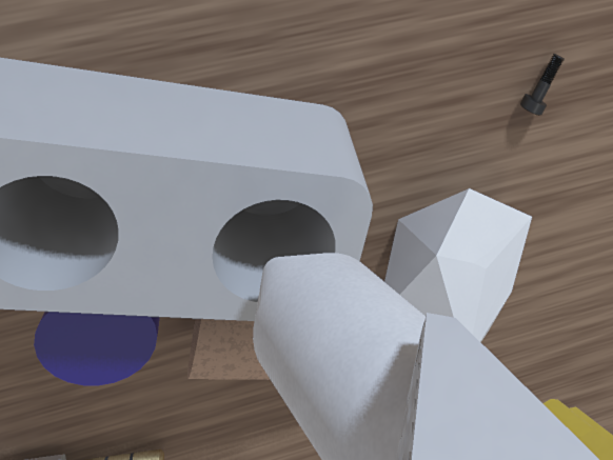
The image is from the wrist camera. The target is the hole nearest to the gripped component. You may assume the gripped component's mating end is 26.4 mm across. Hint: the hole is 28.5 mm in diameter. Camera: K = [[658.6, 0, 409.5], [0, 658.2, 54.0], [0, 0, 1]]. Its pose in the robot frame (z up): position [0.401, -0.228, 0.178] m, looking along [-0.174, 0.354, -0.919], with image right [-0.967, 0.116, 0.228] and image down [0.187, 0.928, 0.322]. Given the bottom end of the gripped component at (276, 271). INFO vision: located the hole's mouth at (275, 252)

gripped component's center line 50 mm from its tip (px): (384, 392)
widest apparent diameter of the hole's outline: 124 px
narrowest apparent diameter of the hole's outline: 101 px
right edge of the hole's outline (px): (335, 244)
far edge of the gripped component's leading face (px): (278, 284)
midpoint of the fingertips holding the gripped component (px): (413, 420)
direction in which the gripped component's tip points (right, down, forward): [-0.52, -0.11, 0.85]
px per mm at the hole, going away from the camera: 3.6
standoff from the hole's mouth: 7 mm
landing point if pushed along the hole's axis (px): (275, 253)

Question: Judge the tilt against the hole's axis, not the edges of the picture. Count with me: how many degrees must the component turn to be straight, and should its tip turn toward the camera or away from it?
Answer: 10.7 degrees, toward the camera.

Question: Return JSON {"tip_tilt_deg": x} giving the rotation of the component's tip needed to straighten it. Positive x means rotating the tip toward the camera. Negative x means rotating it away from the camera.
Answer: {"tip_tilt_deg": 10.7}

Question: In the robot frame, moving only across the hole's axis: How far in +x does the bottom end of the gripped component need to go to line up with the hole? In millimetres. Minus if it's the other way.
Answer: 0

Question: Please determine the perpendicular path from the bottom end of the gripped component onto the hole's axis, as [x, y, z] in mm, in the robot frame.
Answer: [0.0, -0.1, 0.0]

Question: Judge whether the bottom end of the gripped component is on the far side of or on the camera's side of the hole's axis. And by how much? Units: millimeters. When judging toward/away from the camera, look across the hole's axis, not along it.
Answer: 0 mm

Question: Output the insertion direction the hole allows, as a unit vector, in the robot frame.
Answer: [0.00, 0.00, -1.00]

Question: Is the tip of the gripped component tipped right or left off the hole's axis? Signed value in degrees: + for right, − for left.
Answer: -18.3

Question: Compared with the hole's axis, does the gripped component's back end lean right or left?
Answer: right
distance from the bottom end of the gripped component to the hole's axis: 0 mm
